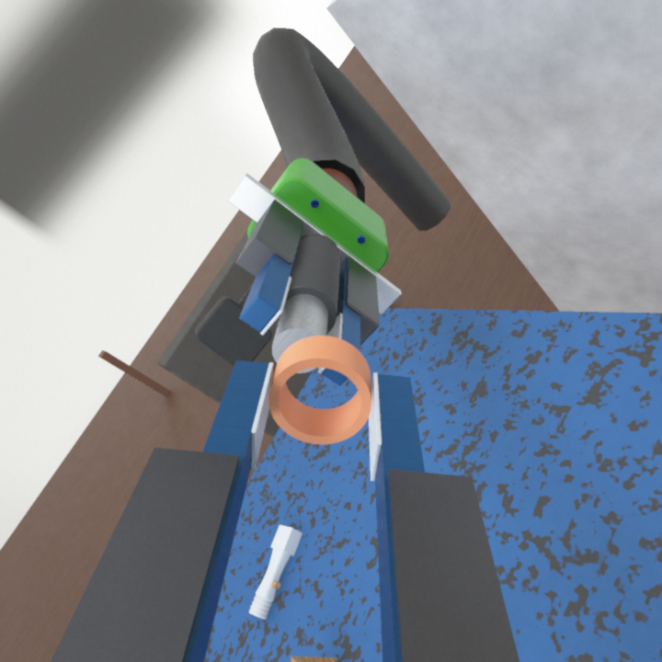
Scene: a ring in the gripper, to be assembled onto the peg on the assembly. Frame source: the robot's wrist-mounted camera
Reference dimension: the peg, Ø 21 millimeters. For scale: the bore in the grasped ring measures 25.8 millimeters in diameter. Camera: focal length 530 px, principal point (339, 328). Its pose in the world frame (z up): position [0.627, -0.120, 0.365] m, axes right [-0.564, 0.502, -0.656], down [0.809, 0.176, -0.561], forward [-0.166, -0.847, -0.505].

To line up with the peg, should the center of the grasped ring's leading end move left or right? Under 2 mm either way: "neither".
Left

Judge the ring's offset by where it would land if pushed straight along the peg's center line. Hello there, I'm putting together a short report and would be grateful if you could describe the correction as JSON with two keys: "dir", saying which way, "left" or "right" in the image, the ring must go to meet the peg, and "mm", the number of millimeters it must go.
{"dir": "left", "mm": 10.3}

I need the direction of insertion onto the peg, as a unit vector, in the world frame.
[-0.56, -0.81, -0.19]

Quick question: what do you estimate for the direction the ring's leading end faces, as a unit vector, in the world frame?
[-0.52, -0.82, -0.23]

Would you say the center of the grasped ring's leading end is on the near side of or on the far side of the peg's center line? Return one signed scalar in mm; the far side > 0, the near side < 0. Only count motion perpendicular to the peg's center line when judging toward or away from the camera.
-10.6

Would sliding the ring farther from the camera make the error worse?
No

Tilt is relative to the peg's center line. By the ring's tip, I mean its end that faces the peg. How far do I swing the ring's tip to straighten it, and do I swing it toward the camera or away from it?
3.0°, toward the camera

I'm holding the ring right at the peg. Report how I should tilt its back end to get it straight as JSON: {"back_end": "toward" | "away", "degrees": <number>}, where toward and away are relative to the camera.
{"back_end": "away", "degrees": 3.0}

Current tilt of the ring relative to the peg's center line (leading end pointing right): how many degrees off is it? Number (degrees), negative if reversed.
+0.7

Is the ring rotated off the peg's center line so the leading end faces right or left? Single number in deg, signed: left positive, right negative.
-0.7

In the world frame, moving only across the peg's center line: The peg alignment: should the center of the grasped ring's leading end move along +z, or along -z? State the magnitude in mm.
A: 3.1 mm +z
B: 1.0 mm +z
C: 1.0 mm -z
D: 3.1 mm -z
B

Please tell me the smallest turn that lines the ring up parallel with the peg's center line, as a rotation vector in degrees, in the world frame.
[-2, 2, -2]
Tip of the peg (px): (298, 351)
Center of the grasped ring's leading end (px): (322, 377)
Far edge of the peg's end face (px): (295, 372)
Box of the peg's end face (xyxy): [271, 328, 324, 373]
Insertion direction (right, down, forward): [0.03, -0.49, 0.87]
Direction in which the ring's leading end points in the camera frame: [0.03, -0.44, 0.90]
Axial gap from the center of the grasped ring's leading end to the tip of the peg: 31.2 mm
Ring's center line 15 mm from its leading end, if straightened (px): (320, 404)
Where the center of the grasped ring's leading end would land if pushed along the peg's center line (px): (327, 332)
